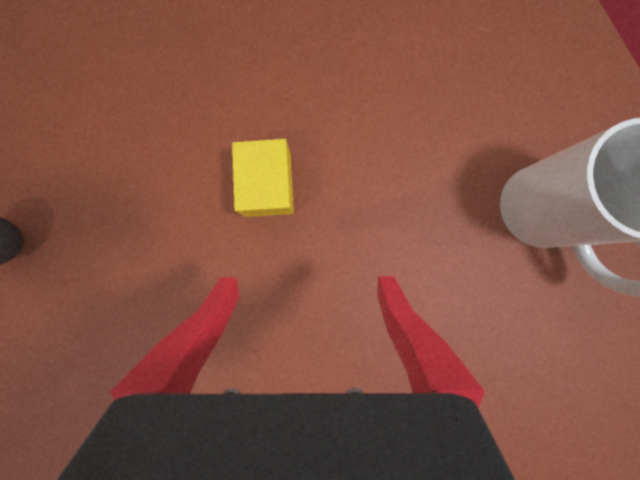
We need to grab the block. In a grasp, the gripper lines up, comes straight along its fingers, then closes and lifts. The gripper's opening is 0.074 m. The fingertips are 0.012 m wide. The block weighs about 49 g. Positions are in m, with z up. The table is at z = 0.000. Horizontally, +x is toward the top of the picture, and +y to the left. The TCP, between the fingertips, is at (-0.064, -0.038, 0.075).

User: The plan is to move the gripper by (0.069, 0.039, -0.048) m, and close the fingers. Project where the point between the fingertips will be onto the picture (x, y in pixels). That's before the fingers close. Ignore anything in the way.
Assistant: (258, 184)

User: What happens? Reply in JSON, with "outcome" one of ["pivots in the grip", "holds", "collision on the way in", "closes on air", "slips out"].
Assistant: {"outcome": "holds"}

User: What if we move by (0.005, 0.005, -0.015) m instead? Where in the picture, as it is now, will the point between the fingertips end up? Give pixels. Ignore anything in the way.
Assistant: (300, 275)

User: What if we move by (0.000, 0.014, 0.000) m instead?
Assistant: (280, 286)
